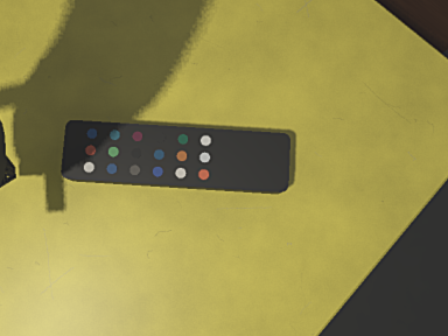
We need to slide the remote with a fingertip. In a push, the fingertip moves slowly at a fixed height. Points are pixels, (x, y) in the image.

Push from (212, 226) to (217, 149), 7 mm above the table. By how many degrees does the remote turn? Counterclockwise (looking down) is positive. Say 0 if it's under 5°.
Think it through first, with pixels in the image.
In the image, it goes mostly up.
The center of mass is at (176, 157).
The push's line passes right of the center of mass.
Pushing up, right of the center of mass, turns it counterclockwise.
Answer: 23
